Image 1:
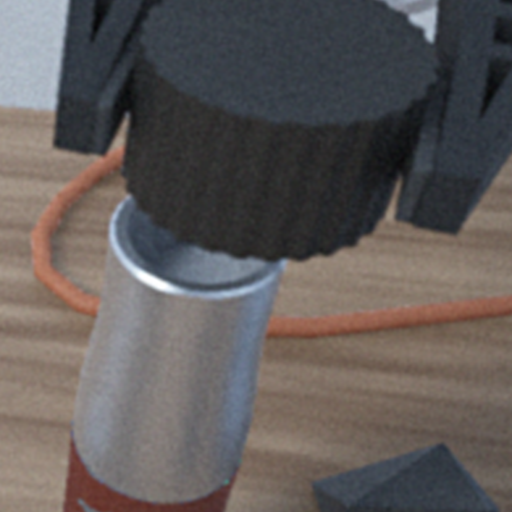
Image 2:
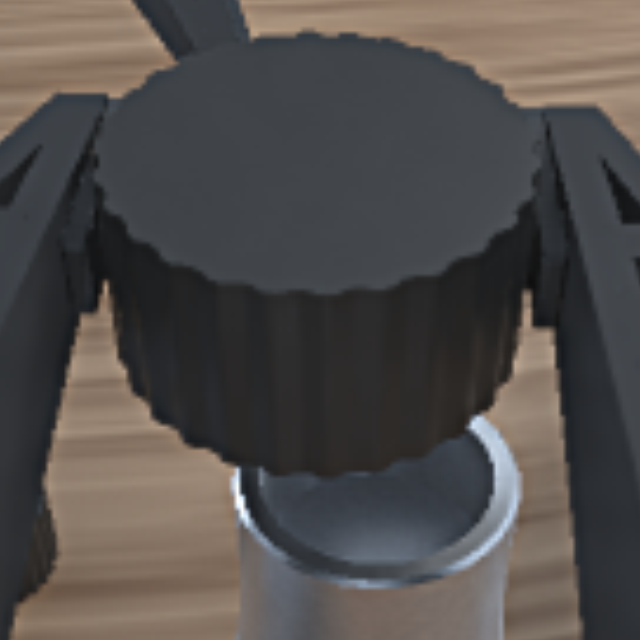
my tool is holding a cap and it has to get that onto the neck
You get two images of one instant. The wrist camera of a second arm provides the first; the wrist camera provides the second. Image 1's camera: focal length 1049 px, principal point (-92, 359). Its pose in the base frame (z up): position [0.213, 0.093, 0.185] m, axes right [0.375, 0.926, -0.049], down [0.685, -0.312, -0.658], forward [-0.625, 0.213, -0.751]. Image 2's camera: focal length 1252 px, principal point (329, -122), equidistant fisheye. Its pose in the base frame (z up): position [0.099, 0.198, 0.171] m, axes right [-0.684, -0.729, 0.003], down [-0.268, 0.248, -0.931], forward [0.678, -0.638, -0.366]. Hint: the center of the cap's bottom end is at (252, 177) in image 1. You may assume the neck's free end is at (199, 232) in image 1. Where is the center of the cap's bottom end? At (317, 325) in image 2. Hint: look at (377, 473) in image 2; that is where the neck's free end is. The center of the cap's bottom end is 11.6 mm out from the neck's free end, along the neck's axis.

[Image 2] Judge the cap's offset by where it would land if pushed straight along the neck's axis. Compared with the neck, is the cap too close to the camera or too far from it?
Too far

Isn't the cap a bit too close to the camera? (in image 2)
No

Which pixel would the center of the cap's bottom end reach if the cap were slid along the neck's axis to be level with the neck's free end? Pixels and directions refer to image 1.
(231, 259)

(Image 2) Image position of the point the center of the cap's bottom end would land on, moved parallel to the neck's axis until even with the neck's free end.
(318, 440)

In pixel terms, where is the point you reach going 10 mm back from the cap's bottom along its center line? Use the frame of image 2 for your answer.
(316, 212)

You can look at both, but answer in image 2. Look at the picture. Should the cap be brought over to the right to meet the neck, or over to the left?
right

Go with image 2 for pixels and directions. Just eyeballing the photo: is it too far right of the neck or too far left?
It's too far left.

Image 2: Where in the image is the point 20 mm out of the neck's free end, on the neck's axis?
(385, 261)

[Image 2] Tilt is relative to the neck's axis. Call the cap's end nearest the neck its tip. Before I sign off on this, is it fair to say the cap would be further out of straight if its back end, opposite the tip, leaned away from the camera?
No

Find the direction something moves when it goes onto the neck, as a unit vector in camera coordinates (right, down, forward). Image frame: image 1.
[0.05, 0.66, 0.75]

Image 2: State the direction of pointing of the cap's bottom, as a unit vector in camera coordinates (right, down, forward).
[0.00, 0.92, 0.40]

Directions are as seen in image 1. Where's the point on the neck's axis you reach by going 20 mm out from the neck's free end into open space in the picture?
(231, 83)

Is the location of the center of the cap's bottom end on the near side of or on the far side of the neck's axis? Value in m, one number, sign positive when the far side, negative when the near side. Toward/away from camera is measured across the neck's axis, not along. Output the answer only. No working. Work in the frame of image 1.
-0.0035

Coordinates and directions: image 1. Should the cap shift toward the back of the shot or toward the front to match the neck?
Toward the back
